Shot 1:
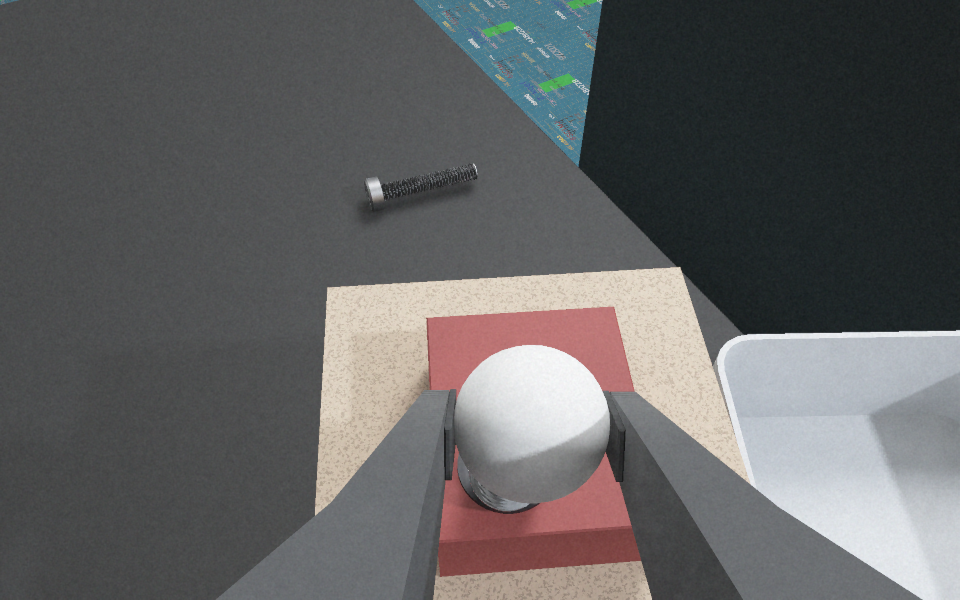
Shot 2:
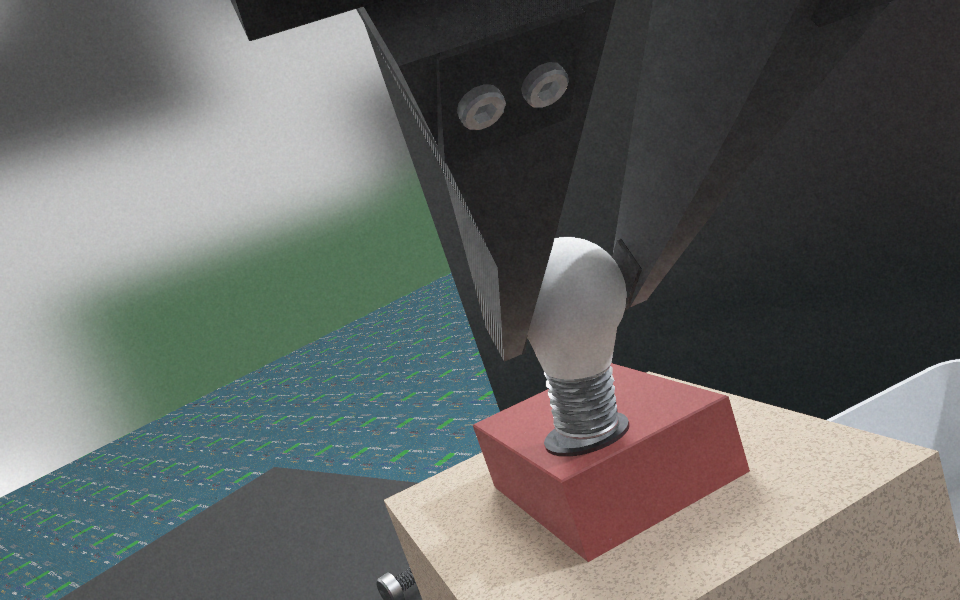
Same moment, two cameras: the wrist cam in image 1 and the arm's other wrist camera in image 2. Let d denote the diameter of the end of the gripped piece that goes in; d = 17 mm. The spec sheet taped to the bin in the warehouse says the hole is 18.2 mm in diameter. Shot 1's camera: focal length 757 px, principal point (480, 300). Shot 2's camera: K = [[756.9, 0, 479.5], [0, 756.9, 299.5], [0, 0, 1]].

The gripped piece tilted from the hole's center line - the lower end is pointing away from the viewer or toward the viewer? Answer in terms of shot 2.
away
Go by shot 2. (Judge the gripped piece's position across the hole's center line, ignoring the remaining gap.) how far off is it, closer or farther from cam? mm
closer, 4.4 mm
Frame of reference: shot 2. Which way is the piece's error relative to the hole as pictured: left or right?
Right
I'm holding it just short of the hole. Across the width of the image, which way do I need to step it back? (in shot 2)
To the left.
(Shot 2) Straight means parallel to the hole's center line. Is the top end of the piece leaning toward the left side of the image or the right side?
Right side
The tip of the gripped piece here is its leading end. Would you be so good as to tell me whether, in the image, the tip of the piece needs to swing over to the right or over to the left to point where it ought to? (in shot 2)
It needs to swing 8.3° over to the right.
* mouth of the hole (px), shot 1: (507, 463)
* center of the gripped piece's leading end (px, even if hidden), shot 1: (505, 474)
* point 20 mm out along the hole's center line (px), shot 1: (510, 420)
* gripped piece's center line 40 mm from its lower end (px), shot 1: (535, 413)
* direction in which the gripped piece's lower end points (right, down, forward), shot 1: [-0.10, 0.47, 0.88]
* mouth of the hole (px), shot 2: (585, 431)
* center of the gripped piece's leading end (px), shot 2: (586, 423)
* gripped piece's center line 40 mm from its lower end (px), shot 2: (563, 276)
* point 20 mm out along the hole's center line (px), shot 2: (562, 361)
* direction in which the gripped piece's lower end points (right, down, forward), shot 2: [0.18, 0.93, 0.33]
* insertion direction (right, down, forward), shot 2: [0.32, 0.93, 0.19]
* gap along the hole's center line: 3.8 mm
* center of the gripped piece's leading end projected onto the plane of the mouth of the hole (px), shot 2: (590, 436)
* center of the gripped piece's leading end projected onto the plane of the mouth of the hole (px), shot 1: (505, 481)
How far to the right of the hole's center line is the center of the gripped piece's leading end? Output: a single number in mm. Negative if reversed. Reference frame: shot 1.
-0.2
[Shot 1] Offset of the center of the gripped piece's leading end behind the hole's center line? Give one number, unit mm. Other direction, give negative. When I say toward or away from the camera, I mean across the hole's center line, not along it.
-4.4
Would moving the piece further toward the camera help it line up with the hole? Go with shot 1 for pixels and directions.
No
